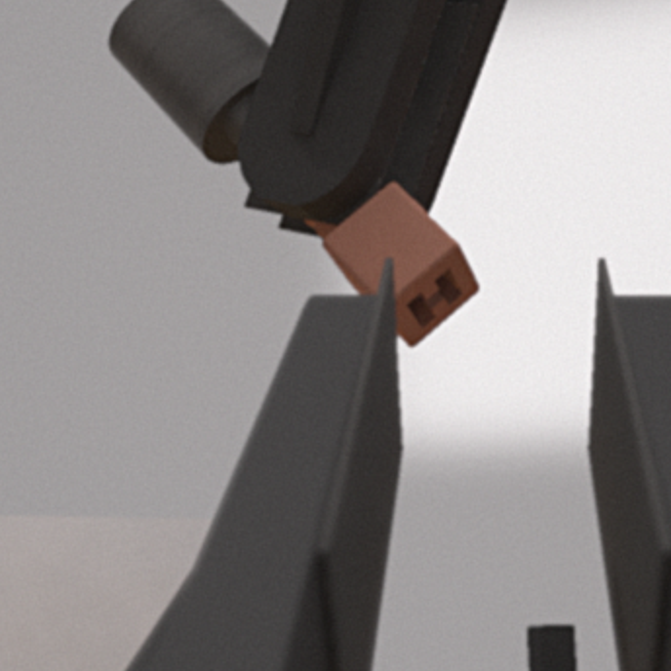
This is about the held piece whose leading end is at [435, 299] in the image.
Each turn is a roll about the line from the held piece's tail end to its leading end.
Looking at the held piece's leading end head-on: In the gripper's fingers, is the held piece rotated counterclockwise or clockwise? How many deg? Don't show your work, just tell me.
13 degrees clockwise
